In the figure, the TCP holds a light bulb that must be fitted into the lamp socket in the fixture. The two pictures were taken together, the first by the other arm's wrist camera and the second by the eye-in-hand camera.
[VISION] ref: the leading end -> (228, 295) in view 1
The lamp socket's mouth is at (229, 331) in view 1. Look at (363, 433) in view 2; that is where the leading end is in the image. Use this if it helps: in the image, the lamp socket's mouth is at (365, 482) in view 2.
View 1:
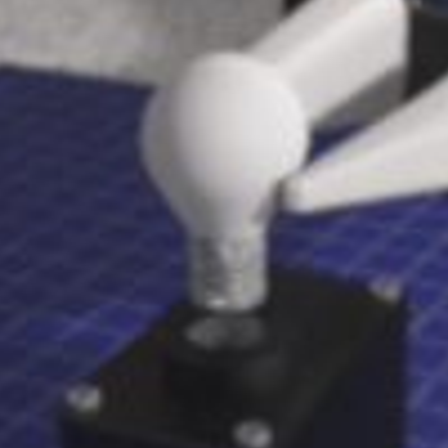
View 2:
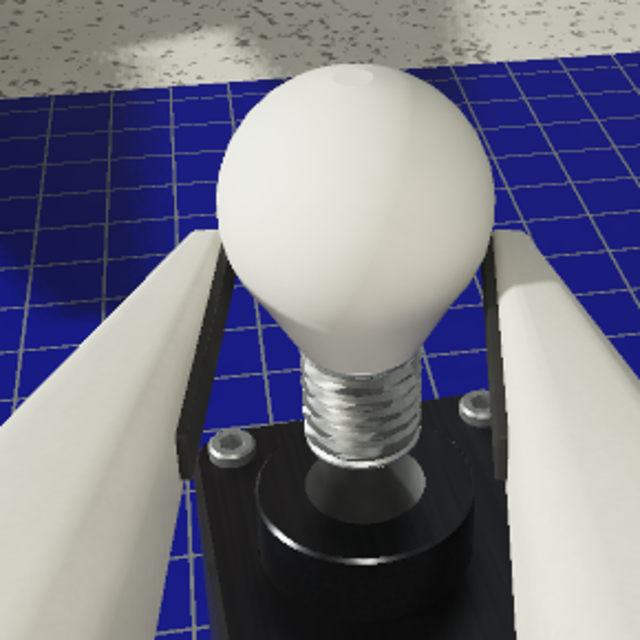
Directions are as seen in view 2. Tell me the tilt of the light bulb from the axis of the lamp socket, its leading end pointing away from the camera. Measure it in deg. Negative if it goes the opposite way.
0
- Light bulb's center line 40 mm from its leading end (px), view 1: (222, 90)
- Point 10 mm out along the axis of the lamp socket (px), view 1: (227, 283)
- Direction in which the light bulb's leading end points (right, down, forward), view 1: [-0.02, 0.89, 0.46]
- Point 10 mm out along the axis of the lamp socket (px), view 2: (363, 416)
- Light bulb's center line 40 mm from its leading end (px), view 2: (354, 130)
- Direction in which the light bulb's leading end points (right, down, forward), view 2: [0.00, 0.86, 0.50]
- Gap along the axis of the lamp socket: 7.5 mm
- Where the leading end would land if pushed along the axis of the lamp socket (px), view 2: (364, 482)
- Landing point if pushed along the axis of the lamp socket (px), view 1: (229, 331)

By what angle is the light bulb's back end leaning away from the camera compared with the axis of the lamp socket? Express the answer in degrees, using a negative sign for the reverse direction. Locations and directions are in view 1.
0
